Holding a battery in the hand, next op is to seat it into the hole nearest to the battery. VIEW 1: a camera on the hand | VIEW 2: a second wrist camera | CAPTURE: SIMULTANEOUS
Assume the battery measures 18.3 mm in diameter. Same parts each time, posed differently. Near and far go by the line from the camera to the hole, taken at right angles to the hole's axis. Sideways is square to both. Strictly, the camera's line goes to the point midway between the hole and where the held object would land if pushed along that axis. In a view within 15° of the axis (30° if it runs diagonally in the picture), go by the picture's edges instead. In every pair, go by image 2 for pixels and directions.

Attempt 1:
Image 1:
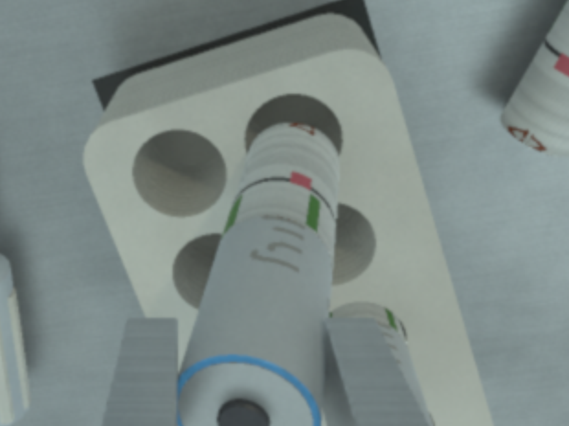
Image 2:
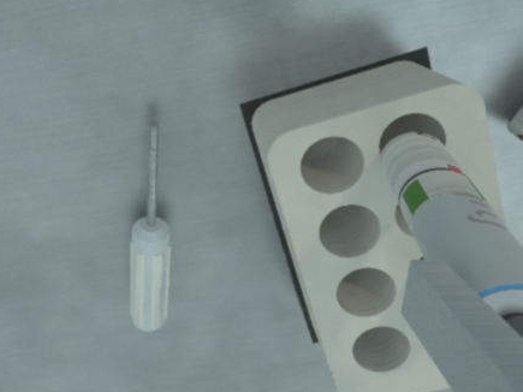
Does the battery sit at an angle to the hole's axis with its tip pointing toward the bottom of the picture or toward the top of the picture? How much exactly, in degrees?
Up, 10 deg

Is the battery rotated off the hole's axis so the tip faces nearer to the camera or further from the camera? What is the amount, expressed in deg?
Further, 3 deg

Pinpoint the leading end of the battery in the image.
(412, 158)

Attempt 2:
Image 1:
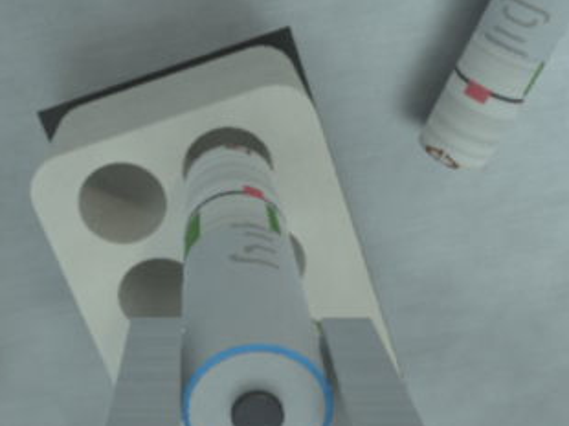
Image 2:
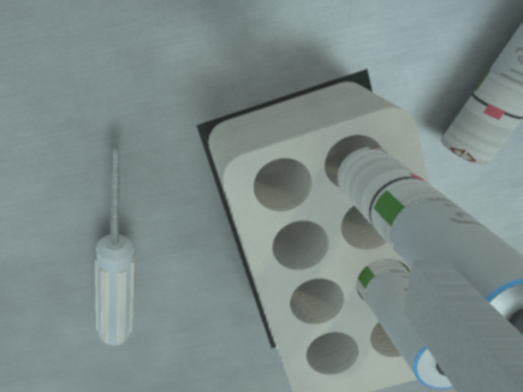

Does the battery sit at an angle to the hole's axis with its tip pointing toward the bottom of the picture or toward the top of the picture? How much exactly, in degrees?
0 deg

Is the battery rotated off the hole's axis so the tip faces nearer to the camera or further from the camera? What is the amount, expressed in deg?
0 deg

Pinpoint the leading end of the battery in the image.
(366, 174)
